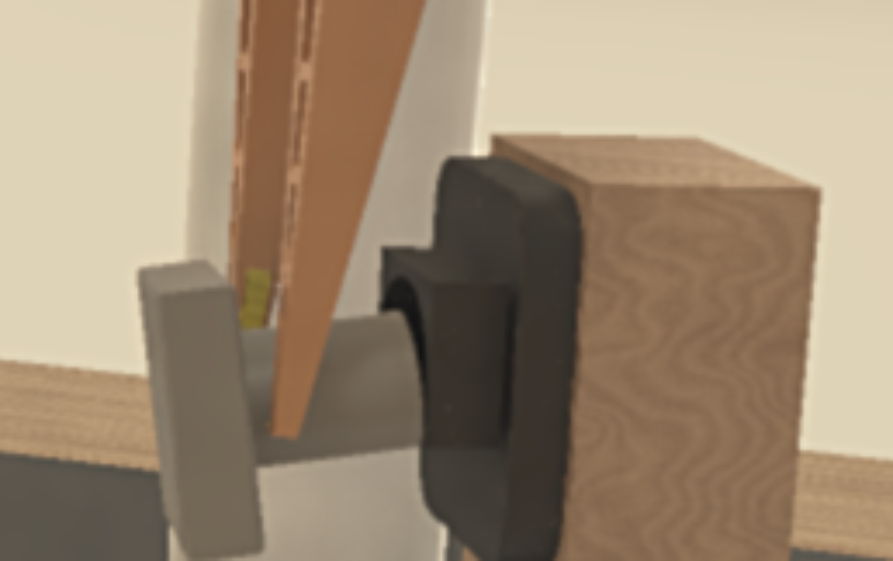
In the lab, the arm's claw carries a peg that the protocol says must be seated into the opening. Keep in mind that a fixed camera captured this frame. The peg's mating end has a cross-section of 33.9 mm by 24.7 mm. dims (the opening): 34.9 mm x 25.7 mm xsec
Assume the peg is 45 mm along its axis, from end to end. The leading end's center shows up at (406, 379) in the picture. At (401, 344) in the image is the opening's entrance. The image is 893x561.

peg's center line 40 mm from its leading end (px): (187, 407)
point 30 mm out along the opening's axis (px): (244, 343)
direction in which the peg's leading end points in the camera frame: [0.99, -0.13, 0.09]
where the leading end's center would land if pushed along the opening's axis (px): (425, 379)
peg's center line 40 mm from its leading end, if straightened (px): (189, 378)
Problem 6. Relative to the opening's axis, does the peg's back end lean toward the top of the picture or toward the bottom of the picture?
down
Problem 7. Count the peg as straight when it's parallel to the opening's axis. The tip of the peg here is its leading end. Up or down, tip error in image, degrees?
Up 8°
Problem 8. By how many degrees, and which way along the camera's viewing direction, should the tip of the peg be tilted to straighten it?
7° away from the camera
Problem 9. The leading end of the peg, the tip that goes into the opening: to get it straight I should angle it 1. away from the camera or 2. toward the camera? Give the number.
1
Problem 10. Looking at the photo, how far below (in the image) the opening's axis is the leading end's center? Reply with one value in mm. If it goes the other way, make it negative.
6
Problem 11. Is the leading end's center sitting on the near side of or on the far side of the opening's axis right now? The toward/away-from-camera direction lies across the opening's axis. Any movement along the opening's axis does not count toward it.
near side
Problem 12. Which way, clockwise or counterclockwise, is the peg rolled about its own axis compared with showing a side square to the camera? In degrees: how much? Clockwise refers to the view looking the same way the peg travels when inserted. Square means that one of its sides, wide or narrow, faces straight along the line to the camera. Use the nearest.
clockwise, 9°
